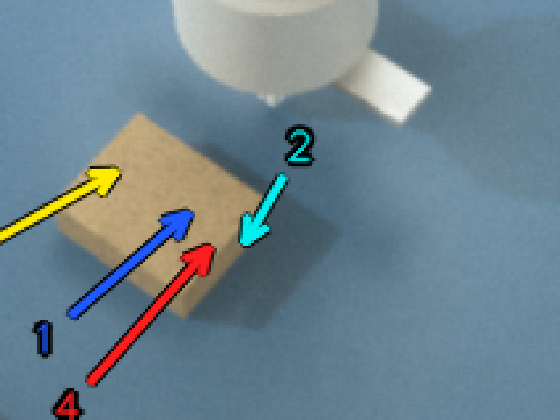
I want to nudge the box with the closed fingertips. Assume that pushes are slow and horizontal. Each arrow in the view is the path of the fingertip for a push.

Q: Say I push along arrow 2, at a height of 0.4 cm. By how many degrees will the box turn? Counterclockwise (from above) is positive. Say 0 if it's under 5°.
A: -20
